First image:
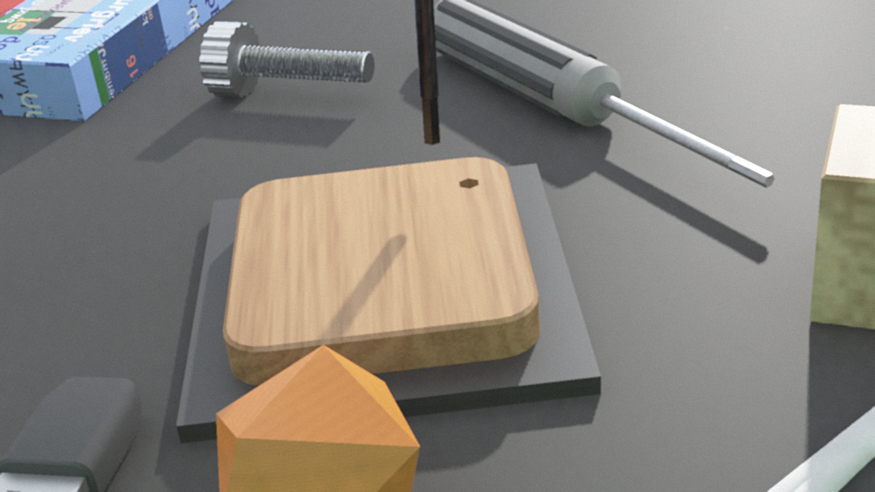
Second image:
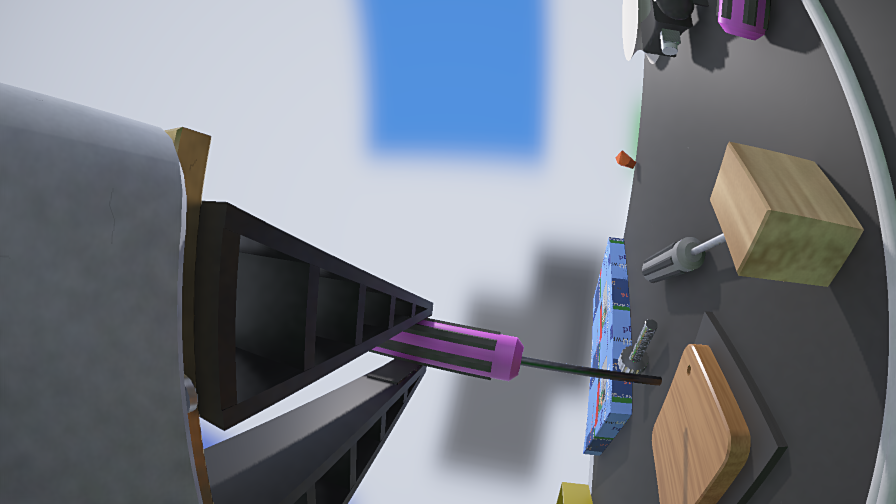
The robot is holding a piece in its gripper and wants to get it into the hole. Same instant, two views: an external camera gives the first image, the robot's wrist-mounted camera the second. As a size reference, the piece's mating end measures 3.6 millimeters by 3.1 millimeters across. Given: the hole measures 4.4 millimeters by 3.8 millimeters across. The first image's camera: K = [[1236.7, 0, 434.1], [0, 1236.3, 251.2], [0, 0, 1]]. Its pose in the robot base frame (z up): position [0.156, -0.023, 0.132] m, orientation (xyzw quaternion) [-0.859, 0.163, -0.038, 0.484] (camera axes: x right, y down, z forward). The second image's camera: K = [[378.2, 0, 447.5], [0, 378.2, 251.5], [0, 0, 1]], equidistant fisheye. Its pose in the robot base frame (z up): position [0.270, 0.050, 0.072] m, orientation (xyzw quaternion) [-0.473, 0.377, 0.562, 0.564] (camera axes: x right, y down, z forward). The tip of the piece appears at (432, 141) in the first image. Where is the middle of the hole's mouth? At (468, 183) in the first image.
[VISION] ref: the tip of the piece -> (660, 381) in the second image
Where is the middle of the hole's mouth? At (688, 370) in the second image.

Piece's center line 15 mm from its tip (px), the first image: (428, 71)
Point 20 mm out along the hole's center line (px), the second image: (641, 366)
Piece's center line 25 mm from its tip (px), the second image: (600, 373)
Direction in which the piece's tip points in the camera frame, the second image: [0.96, 0.15, -0.25]
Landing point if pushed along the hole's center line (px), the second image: (683, 382)
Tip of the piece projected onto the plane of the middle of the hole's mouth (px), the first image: (437, 186)
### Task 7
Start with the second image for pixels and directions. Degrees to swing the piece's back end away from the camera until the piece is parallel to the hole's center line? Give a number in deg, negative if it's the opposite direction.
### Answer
1
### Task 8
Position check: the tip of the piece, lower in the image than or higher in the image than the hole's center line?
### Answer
Lower
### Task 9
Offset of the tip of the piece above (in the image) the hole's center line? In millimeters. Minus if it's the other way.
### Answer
-5.0
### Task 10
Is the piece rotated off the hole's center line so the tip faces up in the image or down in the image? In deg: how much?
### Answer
2° down
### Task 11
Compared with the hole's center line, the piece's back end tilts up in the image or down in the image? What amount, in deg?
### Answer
2° up
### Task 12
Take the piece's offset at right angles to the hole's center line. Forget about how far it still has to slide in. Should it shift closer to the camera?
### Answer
Yes
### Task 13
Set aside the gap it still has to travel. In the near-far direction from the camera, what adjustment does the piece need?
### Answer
Move it nearer the camera.
